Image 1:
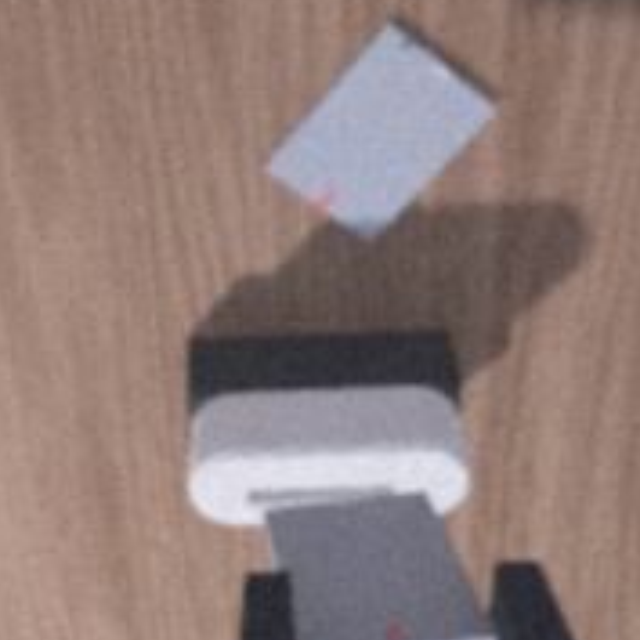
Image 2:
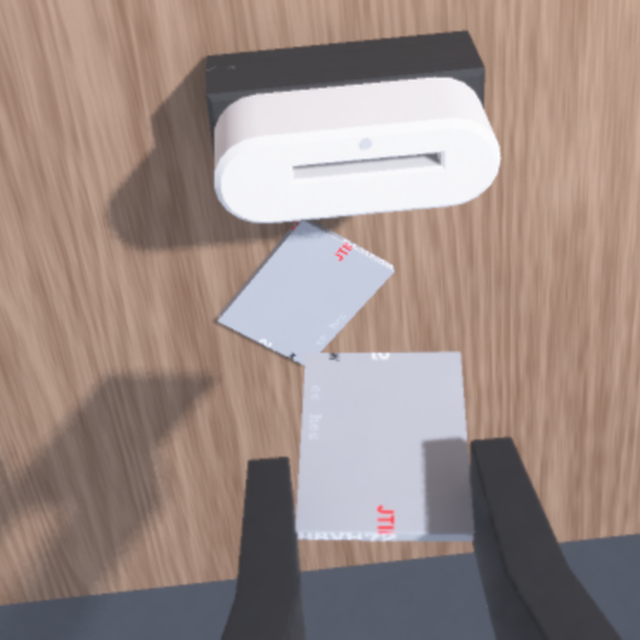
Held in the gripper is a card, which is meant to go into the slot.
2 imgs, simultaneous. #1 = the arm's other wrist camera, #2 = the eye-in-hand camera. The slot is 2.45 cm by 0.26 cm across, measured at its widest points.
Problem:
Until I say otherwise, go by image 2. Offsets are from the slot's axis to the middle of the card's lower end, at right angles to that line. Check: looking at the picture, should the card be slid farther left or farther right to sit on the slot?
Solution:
Farther right
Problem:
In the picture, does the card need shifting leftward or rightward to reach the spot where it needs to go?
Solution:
It needs shifting rightward.
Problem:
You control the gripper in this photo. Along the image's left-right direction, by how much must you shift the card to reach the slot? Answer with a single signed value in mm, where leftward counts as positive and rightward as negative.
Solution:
-3.6 mm
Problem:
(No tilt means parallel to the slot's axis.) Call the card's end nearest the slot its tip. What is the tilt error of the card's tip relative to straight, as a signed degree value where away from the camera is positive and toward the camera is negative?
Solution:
-7°
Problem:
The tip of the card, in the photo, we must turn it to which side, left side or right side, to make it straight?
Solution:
left
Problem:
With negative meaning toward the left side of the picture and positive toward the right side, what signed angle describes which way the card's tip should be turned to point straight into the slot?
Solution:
-8°
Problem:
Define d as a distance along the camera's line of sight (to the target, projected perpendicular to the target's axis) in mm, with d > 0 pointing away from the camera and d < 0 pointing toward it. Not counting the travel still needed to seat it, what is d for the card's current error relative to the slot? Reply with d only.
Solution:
19.7
